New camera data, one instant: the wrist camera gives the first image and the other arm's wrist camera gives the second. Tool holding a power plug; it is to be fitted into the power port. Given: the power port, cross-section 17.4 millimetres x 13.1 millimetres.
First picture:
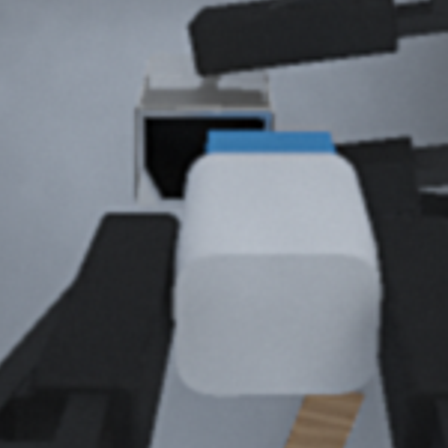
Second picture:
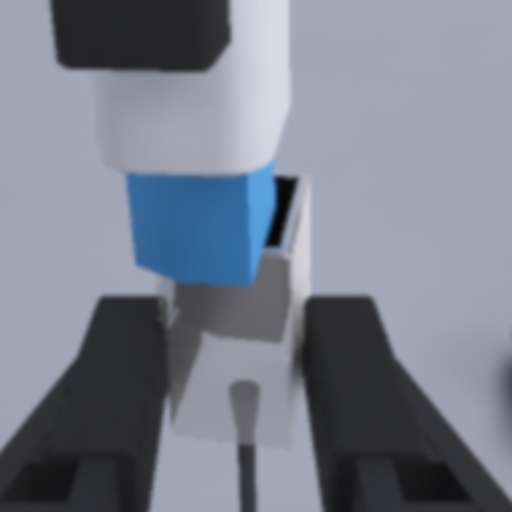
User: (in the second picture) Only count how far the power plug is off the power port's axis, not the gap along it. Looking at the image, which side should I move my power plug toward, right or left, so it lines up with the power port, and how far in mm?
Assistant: Right, 4 mm

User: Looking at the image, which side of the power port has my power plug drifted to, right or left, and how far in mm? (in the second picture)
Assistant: Left, 4 mm

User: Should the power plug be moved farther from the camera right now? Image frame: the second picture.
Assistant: Yes

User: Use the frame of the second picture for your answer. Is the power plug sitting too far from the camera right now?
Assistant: No

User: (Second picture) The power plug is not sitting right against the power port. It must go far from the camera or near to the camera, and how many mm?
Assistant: Far from the camera, by 9 mm.
